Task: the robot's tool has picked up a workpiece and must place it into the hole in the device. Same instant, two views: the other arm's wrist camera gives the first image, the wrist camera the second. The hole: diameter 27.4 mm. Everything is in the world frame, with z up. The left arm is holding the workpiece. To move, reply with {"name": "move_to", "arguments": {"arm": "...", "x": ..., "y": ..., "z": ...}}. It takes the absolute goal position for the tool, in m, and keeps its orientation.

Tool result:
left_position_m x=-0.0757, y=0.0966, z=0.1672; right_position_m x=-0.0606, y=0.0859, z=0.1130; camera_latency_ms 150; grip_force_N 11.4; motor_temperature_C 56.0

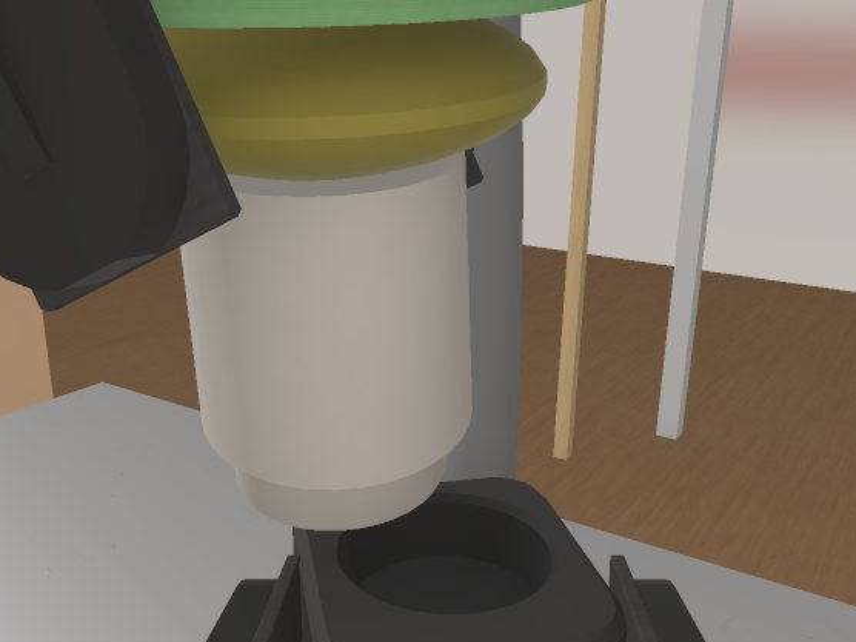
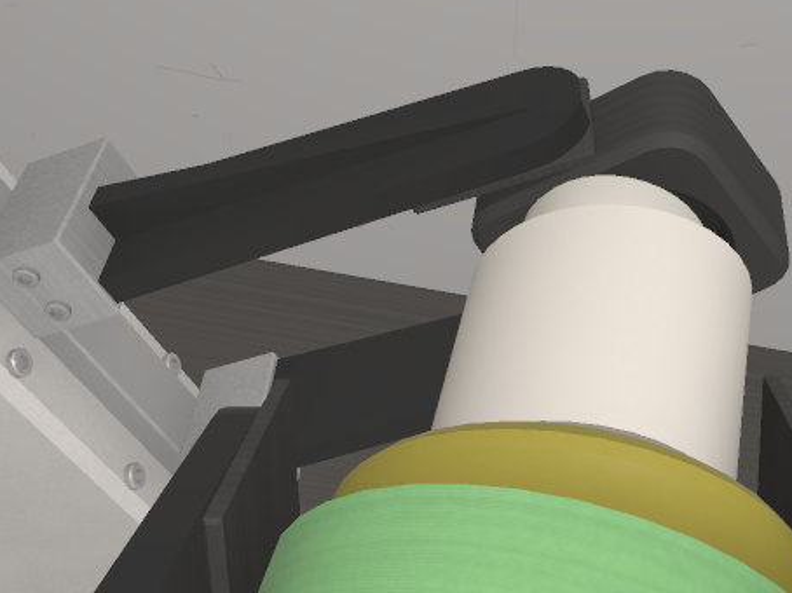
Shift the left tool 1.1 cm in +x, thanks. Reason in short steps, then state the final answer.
Now at x=-0.0757, y=0.0966, z=0.1672
Move by x=0.0110, y=0.0000, z=0.0000
x: -0.0757 + 0.0110 = -0.0647
y: 0.0966 + 0.0000 = 0.0966
z: 0.1672 + 0.0000 = 0.1672
Answer: {"name": "move_to", "arguments": {"arm": "left", "x": -0.0647, "y": 0.0966, "z": 0.1672}}
